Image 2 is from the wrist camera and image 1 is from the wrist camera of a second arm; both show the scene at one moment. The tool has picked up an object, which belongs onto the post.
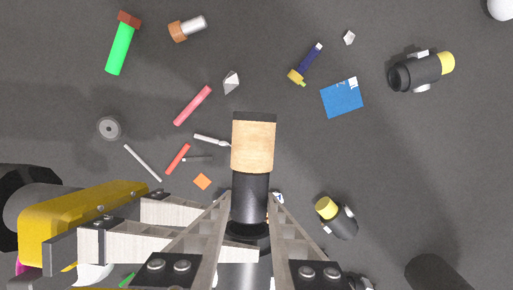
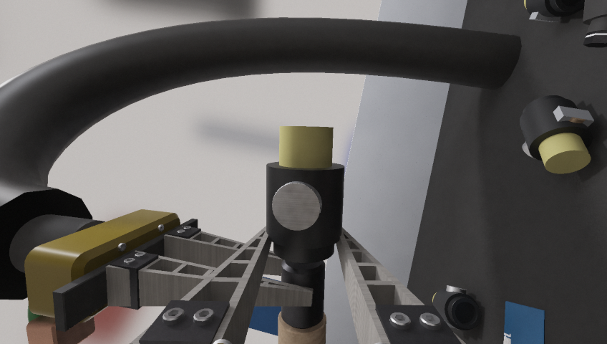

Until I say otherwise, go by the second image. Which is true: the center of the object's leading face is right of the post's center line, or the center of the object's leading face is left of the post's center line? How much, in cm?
0.0 cm
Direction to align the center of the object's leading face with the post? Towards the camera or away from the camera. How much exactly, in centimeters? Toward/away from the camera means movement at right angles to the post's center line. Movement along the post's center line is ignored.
0.0 cm
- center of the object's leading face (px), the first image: (247,227)
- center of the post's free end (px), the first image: (248,218)
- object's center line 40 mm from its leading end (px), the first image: (244,280)
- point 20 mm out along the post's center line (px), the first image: (246,245)
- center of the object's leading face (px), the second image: (303,249)
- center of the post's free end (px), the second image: (303,260)
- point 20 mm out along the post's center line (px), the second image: (304,227)
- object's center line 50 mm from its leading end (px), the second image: (305,164)
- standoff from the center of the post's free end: 0.7 cm
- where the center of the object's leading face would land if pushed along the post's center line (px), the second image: (303,260)
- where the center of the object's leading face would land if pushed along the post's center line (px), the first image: (248,218)
